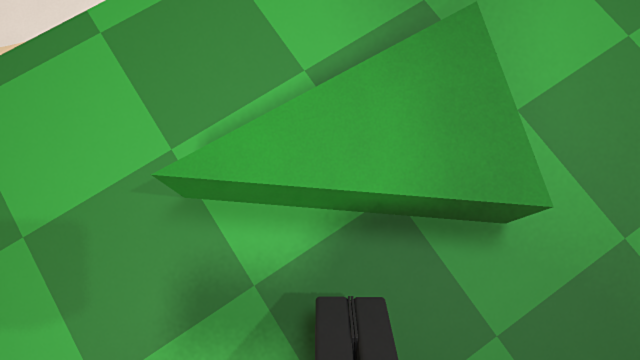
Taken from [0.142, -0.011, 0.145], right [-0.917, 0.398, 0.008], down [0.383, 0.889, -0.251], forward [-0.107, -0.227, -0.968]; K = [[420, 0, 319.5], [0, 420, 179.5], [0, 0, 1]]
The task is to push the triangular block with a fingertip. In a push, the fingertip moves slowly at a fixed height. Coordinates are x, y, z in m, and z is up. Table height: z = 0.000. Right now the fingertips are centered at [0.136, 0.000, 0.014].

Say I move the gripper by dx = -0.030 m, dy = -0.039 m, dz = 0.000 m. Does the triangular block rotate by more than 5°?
No

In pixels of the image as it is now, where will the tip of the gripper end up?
[384, 162]
